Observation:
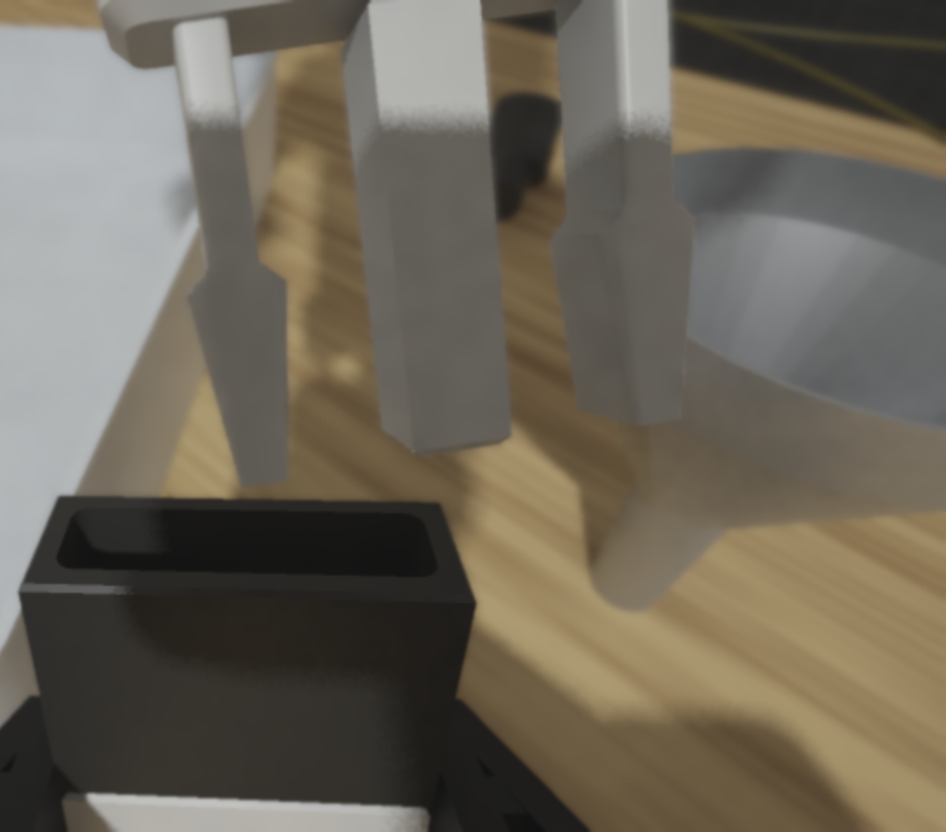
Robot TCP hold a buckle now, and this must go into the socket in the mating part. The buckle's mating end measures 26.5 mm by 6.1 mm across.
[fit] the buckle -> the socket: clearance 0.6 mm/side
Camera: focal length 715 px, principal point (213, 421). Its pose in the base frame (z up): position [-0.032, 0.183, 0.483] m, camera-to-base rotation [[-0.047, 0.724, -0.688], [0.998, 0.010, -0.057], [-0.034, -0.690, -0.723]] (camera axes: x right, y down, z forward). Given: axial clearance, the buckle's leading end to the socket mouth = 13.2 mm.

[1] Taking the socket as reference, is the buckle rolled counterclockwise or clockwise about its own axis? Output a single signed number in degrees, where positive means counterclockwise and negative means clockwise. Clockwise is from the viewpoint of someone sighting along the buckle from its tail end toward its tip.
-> +7
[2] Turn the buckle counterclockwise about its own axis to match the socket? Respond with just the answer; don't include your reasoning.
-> No
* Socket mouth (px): (244, 539)
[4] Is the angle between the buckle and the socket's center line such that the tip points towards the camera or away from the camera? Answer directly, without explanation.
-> Towards
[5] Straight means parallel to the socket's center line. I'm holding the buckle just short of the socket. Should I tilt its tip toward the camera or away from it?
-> Away from the camera.
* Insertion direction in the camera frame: [0.02, 0.86, 0.50]
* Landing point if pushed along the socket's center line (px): (415, 611)
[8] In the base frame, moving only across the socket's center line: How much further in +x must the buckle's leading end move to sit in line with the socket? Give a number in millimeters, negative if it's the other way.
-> -7
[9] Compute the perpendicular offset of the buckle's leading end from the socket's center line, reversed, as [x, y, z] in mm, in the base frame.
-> [-6.7, -11.4, -2.0]
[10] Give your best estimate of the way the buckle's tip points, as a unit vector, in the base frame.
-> [0.57, 0.15, -0.81]
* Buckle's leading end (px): (443, 441)
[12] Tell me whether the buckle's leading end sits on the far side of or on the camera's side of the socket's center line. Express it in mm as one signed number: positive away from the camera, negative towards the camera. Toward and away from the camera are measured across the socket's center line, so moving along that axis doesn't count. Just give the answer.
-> -5
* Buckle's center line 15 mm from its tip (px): (417, 168)
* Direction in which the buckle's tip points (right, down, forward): [0.15, 0.97, 0.18]
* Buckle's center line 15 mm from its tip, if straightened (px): (488, 166)
